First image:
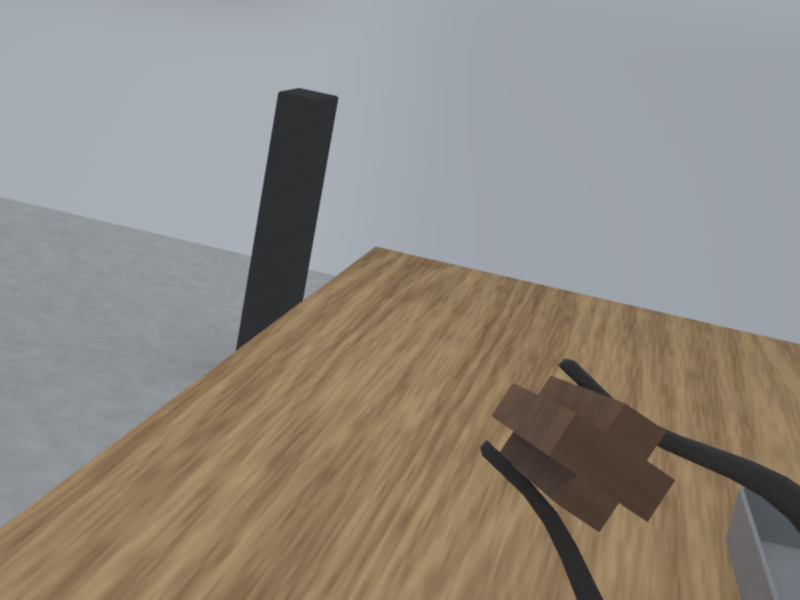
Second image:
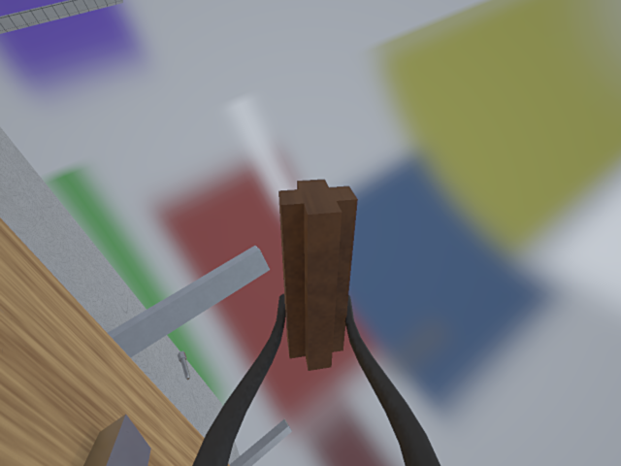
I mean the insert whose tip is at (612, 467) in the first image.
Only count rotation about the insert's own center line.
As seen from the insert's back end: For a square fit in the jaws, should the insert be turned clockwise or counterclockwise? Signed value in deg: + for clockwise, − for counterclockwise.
-10
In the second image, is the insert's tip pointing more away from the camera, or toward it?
Toward
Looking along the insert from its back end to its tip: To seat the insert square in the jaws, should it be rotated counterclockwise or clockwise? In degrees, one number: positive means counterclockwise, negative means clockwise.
+10
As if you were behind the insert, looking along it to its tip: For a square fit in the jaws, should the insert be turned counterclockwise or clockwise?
Counterclockwise
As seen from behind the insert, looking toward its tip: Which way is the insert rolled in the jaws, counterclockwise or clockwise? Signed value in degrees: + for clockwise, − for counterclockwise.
+10
